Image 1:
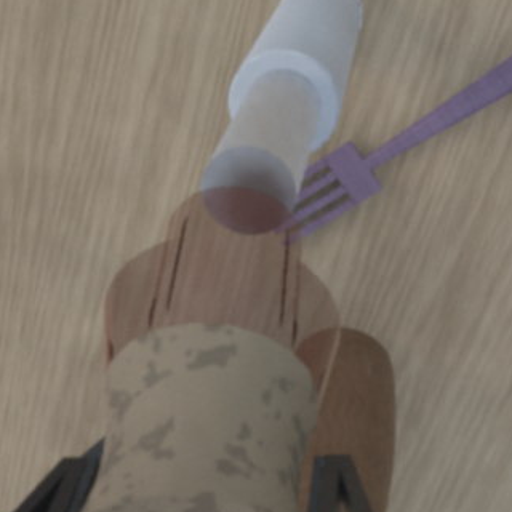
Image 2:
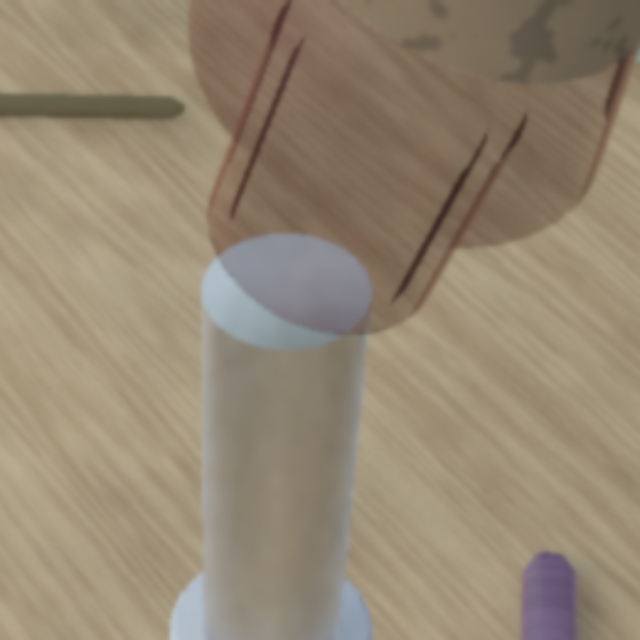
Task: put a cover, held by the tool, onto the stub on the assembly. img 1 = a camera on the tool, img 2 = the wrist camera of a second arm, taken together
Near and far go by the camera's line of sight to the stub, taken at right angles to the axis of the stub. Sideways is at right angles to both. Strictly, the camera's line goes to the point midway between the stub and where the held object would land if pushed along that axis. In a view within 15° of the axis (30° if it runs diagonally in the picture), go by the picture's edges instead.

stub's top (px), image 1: [248, 191]
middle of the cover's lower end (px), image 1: [235, 238]
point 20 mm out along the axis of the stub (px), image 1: [229, 238]
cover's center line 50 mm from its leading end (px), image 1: [200, 495]
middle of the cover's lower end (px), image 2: [323, 237]
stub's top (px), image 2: [286, 290]
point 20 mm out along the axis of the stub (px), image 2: [294, 110]
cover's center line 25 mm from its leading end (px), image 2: [423, 24]
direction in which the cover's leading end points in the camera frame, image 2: [-0.22, 0.42, 0.88]
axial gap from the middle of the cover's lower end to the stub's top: 9.4 mm
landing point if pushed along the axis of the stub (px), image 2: [318, 317]
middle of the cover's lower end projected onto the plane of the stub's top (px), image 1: [244, 216]
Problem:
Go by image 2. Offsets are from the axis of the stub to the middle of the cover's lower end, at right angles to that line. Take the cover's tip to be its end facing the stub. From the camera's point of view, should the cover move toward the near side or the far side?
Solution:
Toward the far side.
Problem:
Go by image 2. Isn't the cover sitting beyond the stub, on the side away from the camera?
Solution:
No
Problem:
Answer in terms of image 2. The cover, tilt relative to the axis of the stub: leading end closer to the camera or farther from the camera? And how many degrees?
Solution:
farther, 8 degrees
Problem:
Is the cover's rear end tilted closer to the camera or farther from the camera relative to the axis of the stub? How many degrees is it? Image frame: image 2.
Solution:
closer, 8 degrees
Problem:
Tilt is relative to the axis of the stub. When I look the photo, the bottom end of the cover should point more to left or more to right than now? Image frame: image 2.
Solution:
right
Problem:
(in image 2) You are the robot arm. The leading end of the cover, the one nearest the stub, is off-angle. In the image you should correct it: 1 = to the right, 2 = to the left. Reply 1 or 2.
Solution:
1
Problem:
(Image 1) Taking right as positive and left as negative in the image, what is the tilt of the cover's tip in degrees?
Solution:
-9°
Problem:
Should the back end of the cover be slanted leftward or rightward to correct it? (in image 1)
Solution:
It should be slanted leftward.
